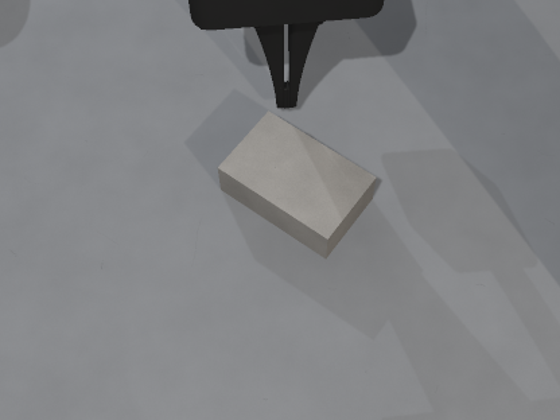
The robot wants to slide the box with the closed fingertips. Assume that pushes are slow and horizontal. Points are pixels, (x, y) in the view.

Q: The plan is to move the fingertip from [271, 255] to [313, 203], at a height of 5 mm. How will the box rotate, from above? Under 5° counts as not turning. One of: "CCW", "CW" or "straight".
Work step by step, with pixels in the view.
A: In the view, it goes mostly up.
The center of mass is at [296, 183]. Projected to the push's height, it's at [296, 190].
The push's line passes right of the center of mass.
Pushing up, right of the center of mass, turns it counterclockwise.
Answer: CCW
